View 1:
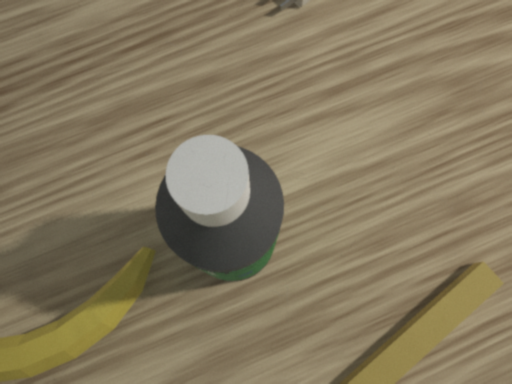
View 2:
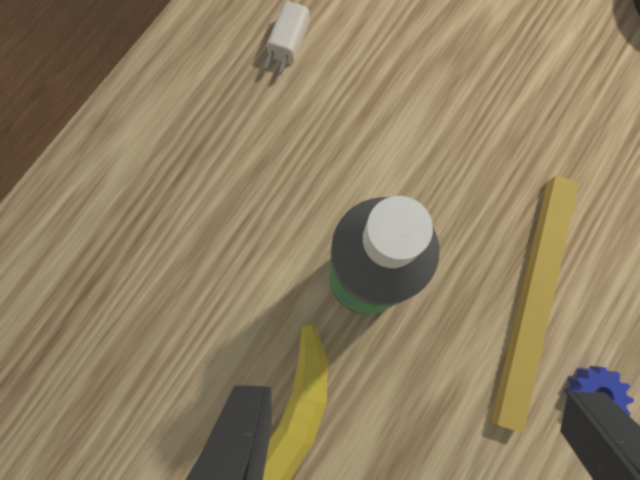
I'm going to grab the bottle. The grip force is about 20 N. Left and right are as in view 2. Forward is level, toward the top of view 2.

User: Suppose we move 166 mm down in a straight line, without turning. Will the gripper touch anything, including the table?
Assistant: No
